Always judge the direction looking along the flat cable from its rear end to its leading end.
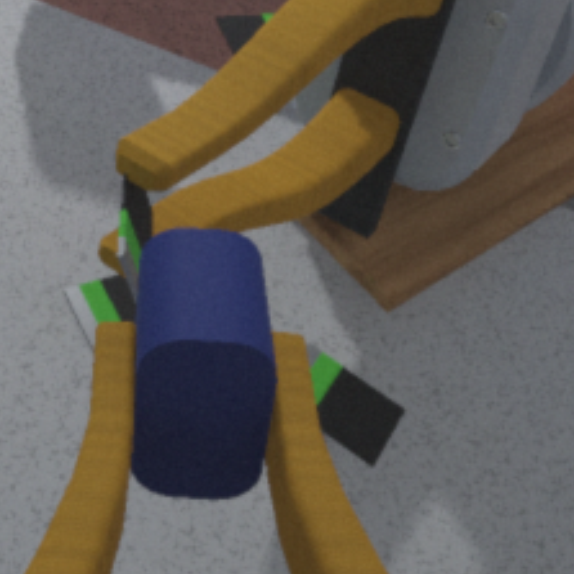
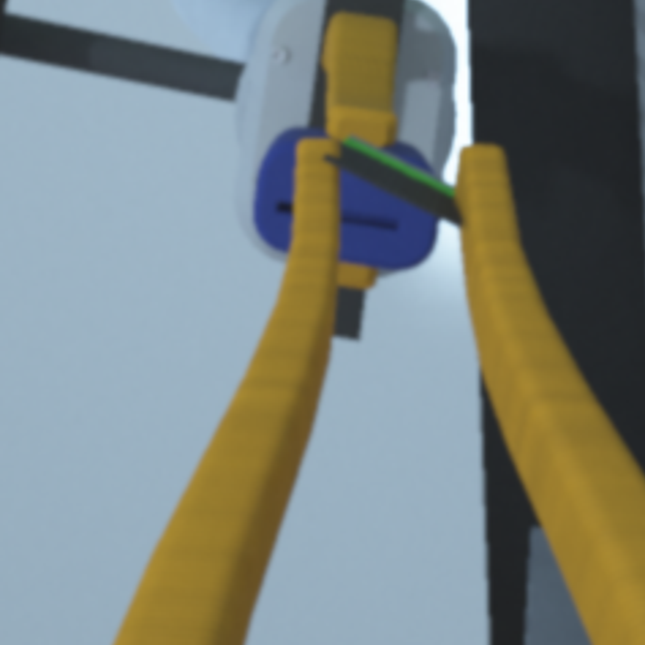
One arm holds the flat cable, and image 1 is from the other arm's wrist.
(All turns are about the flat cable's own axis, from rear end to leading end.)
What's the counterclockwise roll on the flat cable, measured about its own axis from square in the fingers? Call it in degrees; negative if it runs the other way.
-23
